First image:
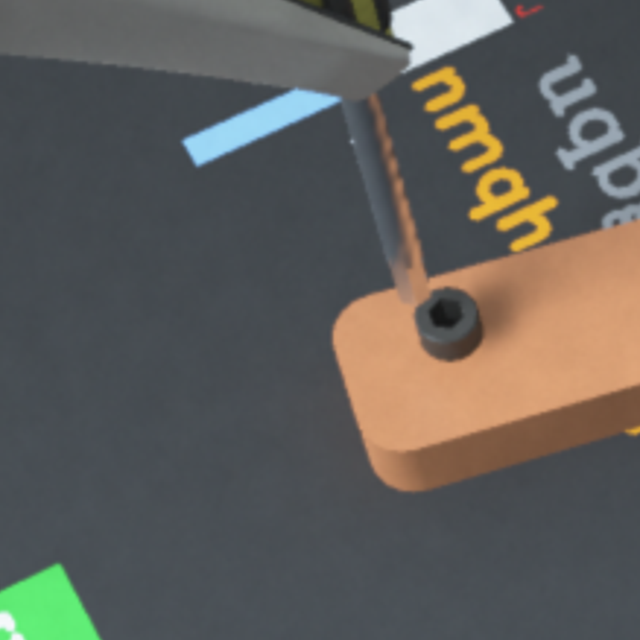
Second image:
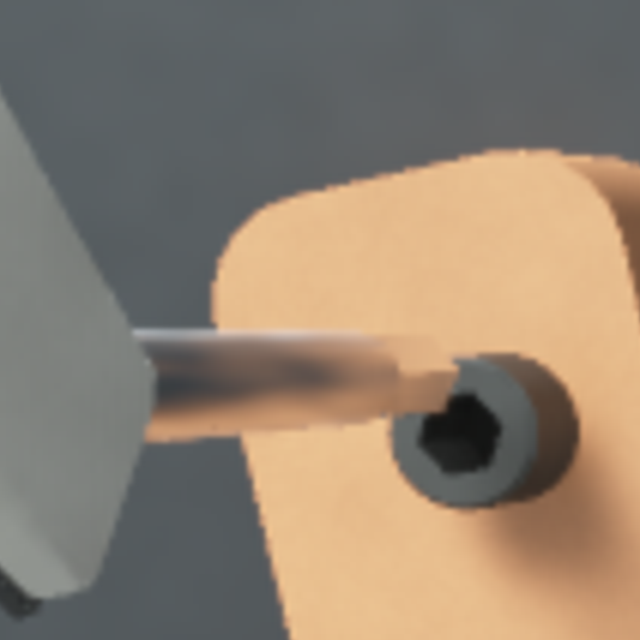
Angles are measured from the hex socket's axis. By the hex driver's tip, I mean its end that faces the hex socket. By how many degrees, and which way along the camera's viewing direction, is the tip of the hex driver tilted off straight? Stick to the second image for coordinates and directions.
6° away from the camera
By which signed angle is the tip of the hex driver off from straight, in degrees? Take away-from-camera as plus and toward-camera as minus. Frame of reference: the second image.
+6°
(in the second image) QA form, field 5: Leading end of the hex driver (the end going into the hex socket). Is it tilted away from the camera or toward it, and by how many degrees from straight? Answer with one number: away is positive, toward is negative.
6°
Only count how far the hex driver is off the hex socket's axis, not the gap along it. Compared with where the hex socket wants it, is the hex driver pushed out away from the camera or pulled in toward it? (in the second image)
Pulled in
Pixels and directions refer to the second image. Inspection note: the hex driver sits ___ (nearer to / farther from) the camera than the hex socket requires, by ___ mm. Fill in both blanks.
Nearer to, 0.8 mm
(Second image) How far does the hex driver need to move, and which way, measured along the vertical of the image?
3.9 mm toward the bottom
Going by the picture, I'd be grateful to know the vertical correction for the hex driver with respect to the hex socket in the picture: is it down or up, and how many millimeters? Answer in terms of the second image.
Down, 3.9 mm
